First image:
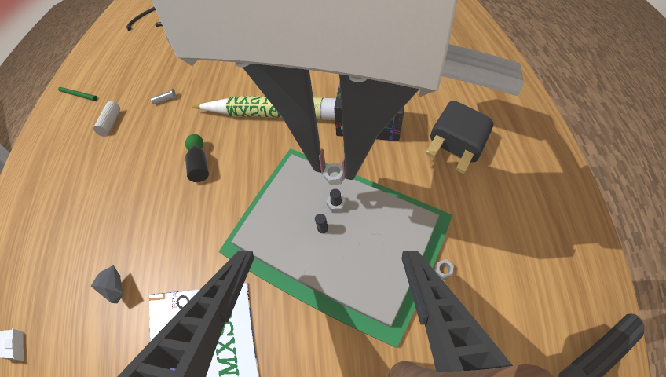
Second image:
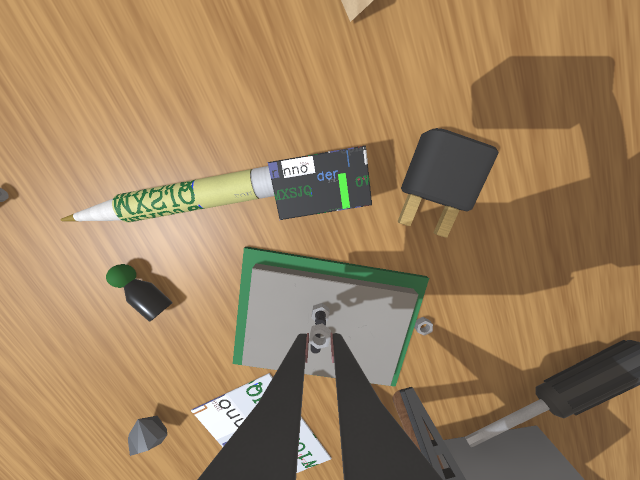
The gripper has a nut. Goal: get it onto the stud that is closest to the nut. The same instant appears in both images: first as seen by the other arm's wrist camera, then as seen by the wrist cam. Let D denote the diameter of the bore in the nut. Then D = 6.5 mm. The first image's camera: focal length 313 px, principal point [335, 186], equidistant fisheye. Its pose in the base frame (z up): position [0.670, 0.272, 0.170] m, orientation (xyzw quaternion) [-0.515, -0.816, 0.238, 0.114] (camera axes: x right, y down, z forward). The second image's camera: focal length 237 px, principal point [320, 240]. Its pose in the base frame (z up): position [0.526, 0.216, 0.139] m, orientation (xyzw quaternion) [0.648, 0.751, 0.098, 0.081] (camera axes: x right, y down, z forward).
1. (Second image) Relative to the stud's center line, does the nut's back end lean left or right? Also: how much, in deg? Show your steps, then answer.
Leading end at [320, 332]
10 mm back along its center line: [317, 346]
If it were straight, that would be at [320, 346]
The difference has a component of 2.7 px left
At about 2.21 px/mm, that's 2.7 / 2.21 = 1.2 mm
Its back end leans asin(1.2 / 10) = 7° that way, so its leading end points right
Answer: 7 degrees left

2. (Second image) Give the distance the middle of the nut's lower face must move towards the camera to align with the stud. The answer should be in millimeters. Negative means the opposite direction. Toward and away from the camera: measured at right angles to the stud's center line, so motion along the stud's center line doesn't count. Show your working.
The second image: leading end at [320, 332], stud at [320, 324]
The first image: leading end at [335, 177], stud at [335, 193]
Let g be the gap along the axis, d the offset away from the second image's camera, and s the offset to the right in the second image
s ≈ 0.0 mm
In the second image it looks 3.8 mm out along the axis: 0.56 g + 0.83 d = 3.8
In the first image it looks 8.1 mm out along the axis: 0.49 g - 0.8 d - 0.35 s = 8.1
Solving: g = 11.4 mm, d = -3.1 mm
Answer: -3.1

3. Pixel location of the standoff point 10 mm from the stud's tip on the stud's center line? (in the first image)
[334, 183]

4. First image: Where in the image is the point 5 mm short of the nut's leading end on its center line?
[333, 171]

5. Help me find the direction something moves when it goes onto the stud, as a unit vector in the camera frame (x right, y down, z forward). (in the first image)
[0.06, 0.51, 0.86]

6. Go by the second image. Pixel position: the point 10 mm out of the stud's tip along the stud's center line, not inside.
[320, 336]

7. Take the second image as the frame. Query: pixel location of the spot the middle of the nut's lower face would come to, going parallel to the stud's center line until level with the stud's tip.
[320, 319]

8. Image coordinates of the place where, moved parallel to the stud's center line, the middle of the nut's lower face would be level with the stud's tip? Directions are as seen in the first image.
[336, 188]

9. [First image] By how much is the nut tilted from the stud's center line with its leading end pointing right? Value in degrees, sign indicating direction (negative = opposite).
7
